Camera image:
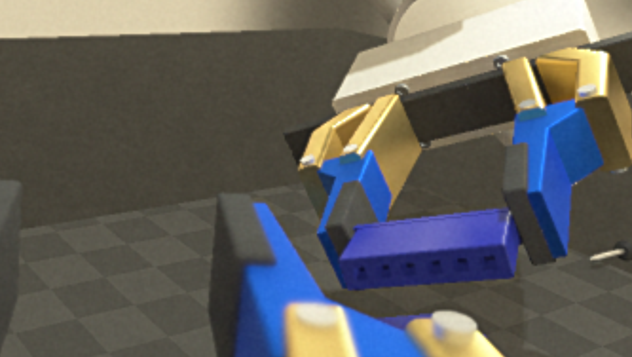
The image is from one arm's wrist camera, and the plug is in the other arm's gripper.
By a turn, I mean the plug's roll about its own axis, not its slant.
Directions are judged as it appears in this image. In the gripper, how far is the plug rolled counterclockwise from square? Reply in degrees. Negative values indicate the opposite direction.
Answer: -4
